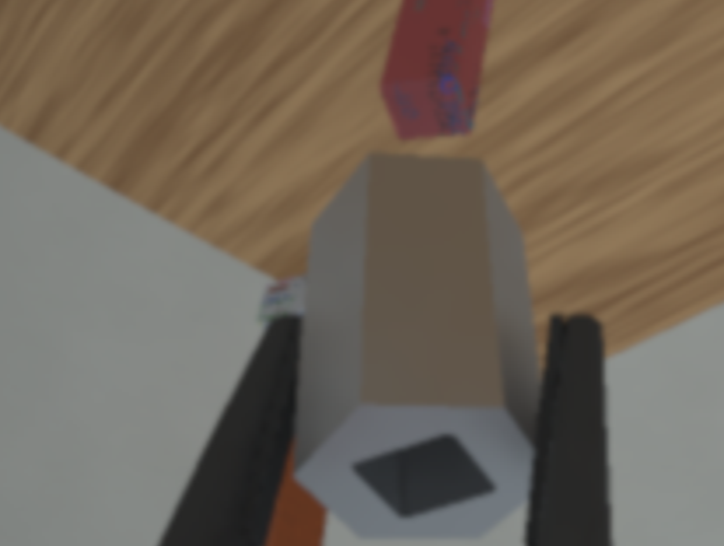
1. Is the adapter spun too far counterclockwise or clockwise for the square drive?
Counterclockwise
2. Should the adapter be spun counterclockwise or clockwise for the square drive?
Clockwise
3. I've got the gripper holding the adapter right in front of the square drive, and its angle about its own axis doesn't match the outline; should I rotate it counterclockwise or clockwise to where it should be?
Rotate it 10.7° clockwise.
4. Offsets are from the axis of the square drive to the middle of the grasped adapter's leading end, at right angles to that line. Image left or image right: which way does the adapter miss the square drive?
Image right
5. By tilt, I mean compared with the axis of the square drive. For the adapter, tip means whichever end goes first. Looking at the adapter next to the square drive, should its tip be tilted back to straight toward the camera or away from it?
Its tip should be tilted back toward the camera.
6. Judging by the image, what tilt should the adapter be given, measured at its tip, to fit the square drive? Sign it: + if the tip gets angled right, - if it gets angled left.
6.7°
